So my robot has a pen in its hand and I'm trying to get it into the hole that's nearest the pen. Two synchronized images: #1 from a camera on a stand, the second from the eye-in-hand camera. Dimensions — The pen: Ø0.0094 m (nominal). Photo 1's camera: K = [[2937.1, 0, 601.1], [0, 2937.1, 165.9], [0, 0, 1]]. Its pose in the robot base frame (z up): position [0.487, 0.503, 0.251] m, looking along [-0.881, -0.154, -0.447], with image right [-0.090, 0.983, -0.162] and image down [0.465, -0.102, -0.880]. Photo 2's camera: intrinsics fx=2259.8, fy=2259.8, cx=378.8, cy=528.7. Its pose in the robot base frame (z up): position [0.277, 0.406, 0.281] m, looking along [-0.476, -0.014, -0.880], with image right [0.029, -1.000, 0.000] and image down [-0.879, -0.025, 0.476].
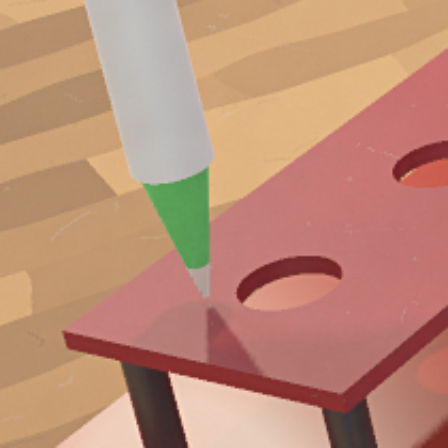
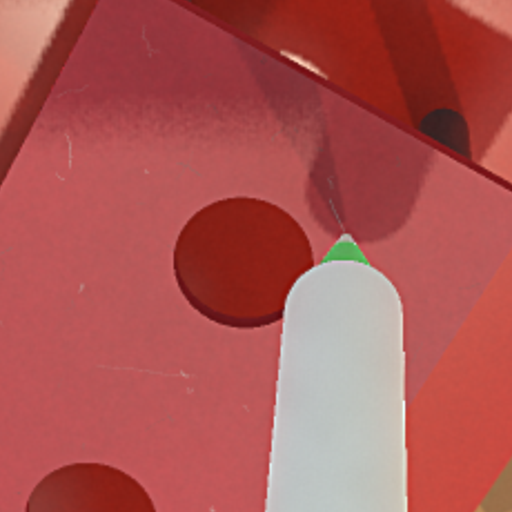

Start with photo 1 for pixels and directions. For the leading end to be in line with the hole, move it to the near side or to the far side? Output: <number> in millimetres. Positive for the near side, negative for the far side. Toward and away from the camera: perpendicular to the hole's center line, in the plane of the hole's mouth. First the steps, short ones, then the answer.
Photo 1: leading end at (206, 295), hole at (289, 282)
Photo 2: leading end at (346, 238), hole at (243, 263)
Let g be the gap along the axis, d the offset away from photo 1's camera, and s the offset to the right in photo 1
s ≈ -9.4 mm
In photo 1 it looks 0.8 mm out along the axis: 0.89 g + 0.46 d + 0.01 s = 0.8
In photo 2 it looks -3.4 mm out along the axis: 0.37 g + 0.84 d + 0.4 s = -3.4
Solving: g = 1.0 mm, d = 0.0 mm
Answer: 0.0
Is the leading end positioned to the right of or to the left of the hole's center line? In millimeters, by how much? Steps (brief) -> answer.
Leading end at (206, 295), hole at (289, 282)
Gap along the axis ≈ 1.1 mm
Pushed straight in, it lands at (208, 303)
Its miss has a component of 83.7 px left
Scale that way ≈ 8.92 px/mm
Offset = 83.7 / 8.92 = 9.4 mm
Answer: 9.4 mm left
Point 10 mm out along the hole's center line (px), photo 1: (270, 205)
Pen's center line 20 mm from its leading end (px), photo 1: (165, 138)
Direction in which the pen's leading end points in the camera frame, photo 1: [0.16, 0.88, 0.45]
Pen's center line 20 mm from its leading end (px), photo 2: (342, 331)
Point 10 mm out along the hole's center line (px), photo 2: (237, 308)
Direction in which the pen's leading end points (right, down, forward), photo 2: [0.00, -0.48, 0.88]
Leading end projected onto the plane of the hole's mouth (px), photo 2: (346, 234)
